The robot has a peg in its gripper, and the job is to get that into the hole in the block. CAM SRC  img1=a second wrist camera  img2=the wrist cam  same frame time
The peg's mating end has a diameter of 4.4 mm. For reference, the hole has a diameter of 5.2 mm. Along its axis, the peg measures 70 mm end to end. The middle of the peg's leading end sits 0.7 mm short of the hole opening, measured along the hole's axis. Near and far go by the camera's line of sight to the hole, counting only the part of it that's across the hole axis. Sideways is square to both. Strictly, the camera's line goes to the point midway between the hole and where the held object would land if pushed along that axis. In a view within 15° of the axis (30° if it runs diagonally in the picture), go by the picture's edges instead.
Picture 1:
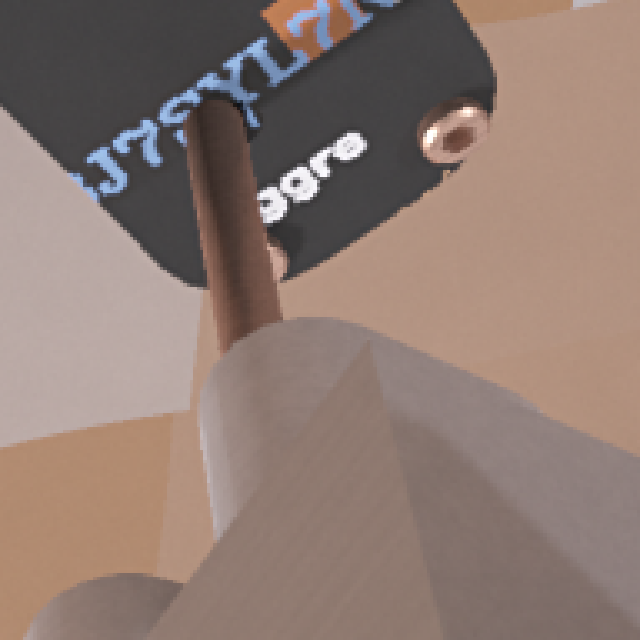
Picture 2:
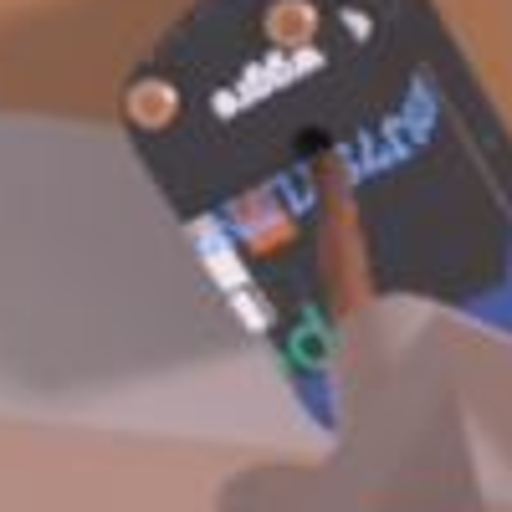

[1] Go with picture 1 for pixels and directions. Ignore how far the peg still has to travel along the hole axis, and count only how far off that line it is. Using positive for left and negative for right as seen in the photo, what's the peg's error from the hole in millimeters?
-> +1.0 mm
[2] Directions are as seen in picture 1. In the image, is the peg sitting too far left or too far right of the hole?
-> Left
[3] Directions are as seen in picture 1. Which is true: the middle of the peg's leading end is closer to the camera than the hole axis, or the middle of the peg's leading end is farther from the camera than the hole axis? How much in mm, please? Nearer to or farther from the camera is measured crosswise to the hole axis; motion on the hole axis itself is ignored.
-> 2.2 mm closer
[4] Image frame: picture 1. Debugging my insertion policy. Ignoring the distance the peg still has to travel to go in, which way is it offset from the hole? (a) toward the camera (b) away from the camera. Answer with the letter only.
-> a
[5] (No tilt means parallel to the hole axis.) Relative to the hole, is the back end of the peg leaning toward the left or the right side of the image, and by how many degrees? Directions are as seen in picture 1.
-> Toward the left side, 9 degrees
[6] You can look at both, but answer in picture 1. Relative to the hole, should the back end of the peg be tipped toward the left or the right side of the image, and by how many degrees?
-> Toward the right side, 9 degrees
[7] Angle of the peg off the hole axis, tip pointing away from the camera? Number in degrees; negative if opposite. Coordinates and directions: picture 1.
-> 16
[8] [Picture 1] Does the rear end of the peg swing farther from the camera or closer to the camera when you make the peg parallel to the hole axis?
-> farther
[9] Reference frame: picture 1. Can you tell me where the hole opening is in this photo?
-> [230, 127]
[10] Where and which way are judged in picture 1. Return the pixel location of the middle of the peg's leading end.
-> [212, 121]
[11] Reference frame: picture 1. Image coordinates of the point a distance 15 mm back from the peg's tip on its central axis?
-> [233, 235]
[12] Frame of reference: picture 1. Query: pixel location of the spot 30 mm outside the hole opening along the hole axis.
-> [385, 421]
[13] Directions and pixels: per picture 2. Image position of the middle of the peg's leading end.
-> [326, 164]
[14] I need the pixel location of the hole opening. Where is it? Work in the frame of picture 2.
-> [312, 147]
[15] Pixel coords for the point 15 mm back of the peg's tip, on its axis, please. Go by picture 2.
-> [339, 237]
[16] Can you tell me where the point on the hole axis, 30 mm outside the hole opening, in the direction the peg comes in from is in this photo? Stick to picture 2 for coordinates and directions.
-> [259, 249]
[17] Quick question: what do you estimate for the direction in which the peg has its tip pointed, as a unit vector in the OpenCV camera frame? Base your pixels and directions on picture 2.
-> [-0.11, -0.59, 0.80]
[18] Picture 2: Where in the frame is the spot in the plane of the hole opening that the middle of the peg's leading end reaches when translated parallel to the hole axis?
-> [327, 162]
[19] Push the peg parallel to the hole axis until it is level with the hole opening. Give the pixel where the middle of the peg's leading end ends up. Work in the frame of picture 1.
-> [209, 115]
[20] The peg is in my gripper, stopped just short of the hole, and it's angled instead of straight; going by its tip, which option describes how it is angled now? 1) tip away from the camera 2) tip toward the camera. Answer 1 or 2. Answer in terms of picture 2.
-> 2
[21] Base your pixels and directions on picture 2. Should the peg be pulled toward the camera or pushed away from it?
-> pulled
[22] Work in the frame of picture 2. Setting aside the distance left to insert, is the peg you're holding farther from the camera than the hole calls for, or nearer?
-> Farther
